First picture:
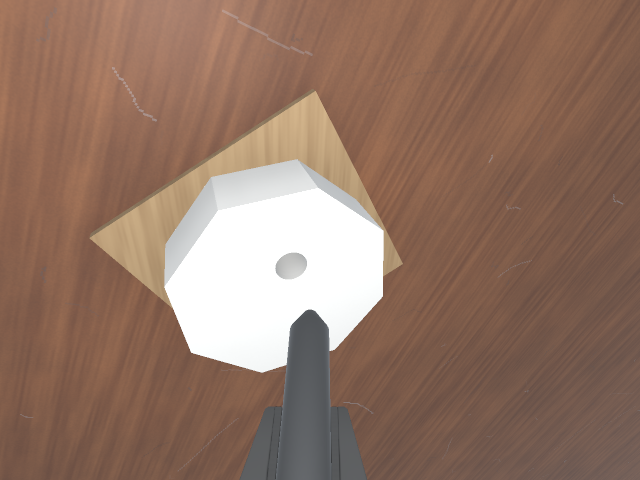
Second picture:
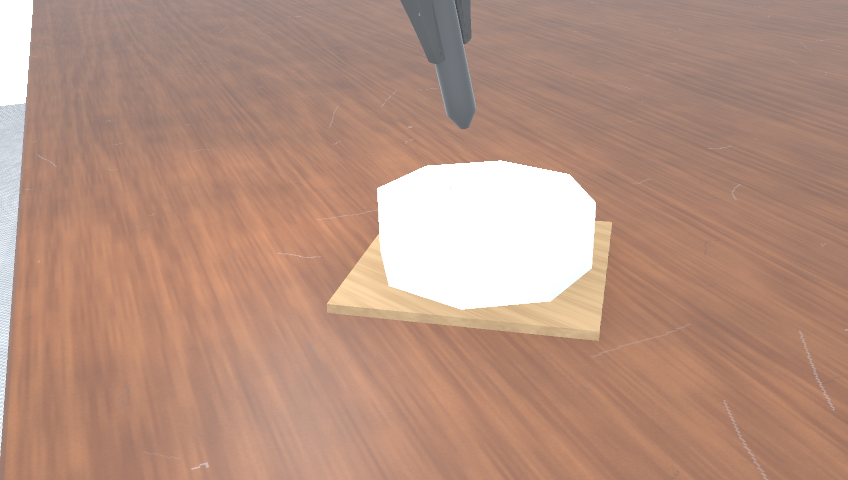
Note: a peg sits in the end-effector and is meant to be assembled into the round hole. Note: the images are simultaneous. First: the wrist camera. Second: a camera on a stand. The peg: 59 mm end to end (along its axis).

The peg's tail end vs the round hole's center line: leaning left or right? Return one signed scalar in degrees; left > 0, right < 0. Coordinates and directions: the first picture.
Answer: 18
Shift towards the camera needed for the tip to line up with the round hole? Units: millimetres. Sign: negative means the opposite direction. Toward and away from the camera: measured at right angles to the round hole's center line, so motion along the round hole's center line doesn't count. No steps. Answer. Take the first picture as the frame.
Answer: 0.6
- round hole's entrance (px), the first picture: [291, 266]
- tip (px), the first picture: [310, 314]
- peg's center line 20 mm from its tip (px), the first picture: [308, 366]
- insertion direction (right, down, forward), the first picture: [-0.30, -0.51, 0.80]
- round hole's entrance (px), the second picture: [464, 187]
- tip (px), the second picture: [464, 126]
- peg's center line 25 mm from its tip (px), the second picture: [452, 69]
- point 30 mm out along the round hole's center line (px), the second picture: [463, 114]
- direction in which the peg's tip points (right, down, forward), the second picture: [0.21, 0.77, 0.61]
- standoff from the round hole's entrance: 25.6 mm
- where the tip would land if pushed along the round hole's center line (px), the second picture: [464, 187]
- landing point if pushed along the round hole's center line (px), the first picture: [290, 268]
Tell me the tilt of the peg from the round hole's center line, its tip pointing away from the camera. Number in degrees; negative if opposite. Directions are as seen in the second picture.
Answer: 15
